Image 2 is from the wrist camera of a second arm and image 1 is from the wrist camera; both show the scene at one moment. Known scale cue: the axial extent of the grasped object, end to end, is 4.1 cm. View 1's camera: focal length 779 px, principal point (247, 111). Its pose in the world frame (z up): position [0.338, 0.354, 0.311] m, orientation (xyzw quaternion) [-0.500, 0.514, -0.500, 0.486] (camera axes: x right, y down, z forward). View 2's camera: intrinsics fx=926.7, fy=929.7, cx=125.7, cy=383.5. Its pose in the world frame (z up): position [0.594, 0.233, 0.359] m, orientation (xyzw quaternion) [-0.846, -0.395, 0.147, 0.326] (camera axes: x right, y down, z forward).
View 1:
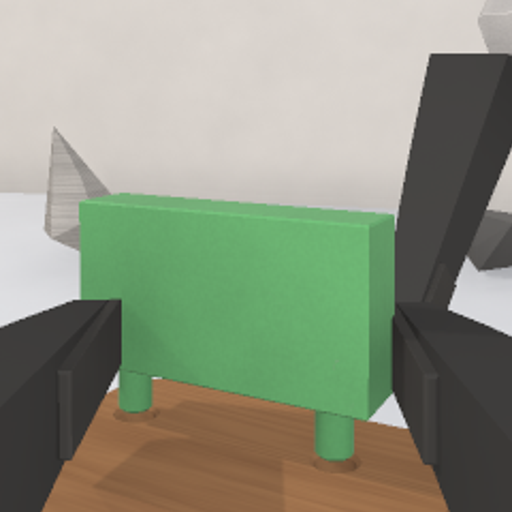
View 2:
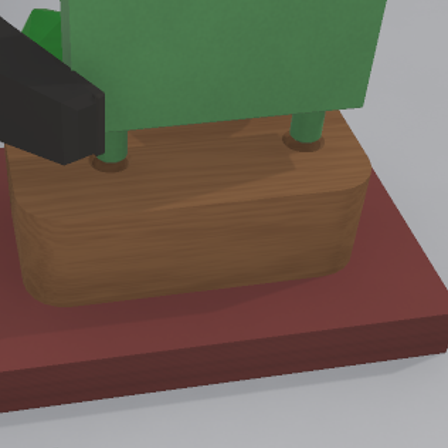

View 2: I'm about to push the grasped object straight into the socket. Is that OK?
Yes. It's lined up and straight, so slide it straight in.
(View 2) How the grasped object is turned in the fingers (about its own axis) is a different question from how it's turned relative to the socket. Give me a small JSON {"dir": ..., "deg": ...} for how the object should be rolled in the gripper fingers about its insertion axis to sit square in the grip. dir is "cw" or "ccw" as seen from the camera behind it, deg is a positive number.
{"dir": "ccw", "deg": 27}
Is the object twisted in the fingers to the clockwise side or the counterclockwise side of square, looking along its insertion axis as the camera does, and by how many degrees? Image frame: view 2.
the clockwise side, 27 degrees
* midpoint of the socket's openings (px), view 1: (229, 435)
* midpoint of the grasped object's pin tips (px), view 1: (228, 429)
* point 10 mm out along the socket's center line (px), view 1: (229, 380)
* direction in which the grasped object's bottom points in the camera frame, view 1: [0.00, 1.00, 0.03]
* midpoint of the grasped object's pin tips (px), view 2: (209, 145)
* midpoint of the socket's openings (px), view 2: (208, 149)
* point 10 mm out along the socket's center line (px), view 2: (211, 107)
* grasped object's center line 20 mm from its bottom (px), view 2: (217, 55)
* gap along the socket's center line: 1 mm
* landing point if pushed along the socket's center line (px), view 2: (209, 149)
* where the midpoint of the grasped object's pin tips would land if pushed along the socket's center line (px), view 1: (228, 435)
